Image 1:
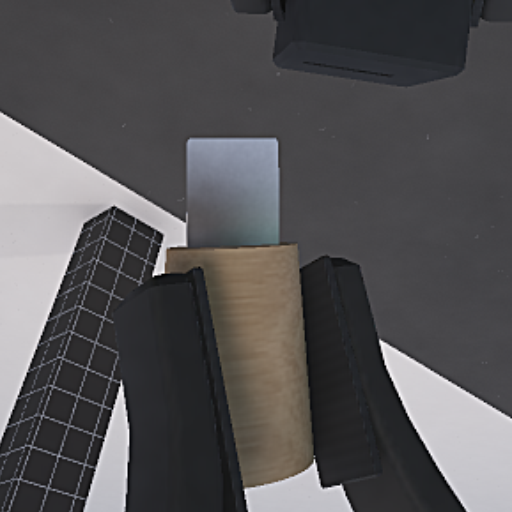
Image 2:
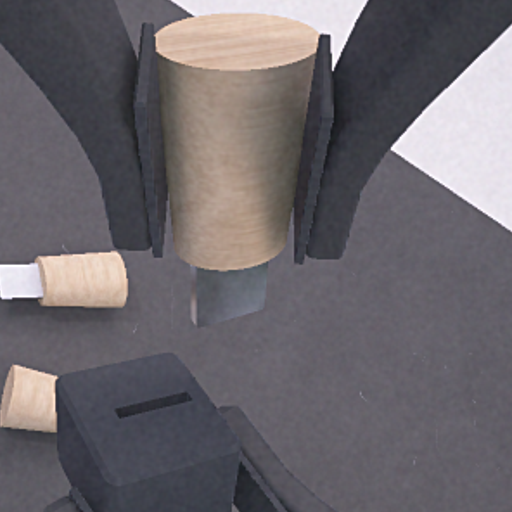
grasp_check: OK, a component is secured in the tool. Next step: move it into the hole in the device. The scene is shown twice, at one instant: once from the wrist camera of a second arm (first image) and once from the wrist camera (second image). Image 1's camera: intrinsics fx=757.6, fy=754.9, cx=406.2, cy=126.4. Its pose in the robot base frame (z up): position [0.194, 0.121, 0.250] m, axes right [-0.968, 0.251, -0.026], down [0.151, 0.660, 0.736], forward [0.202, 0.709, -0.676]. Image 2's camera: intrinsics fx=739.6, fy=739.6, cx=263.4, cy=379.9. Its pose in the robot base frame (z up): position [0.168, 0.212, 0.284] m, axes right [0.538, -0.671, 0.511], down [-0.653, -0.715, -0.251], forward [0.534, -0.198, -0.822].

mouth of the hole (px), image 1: (349, 69)
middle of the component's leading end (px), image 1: (232, 139)
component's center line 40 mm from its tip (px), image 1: (234, 406)
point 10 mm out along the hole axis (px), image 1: (340, 133)
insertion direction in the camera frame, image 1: [0.12, -0.99, 0.05]
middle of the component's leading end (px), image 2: (228, 315)
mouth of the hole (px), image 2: (154, 404)
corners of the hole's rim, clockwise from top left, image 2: (113, 409), (187, 391), (193, 400), (119, 418)
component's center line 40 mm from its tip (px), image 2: (236, 102)
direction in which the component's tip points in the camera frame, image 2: [-0.06, 0.70, 0.72]
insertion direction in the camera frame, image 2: [-0.14, 0.78, 0.61]
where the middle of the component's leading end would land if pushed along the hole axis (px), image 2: (220, 371)
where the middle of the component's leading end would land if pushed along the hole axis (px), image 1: (244, 56)
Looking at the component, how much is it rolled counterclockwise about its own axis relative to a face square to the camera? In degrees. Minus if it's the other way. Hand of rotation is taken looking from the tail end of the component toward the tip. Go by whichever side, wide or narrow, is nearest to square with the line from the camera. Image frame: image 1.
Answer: -4.7
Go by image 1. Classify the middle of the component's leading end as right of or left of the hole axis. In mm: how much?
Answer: left, 16 mm
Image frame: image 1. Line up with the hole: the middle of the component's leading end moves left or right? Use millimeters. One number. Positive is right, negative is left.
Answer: 16
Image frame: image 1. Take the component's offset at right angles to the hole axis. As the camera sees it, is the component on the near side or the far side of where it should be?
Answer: the far side
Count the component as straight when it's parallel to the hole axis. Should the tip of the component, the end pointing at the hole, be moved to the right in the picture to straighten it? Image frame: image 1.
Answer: Yes
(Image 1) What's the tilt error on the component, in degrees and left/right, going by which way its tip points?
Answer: 8.1° left
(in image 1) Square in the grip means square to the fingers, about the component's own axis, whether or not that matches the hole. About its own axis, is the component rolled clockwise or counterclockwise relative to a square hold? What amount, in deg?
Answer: counterclockwise, 27.0°
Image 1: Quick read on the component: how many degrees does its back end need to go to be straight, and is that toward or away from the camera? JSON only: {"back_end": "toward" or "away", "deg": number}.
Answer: {"back_end": "away", "deg": 4.0}
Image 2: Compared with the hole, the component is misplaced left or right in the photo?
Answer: Right
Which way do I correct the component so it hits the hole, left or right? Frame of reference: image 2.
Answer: left
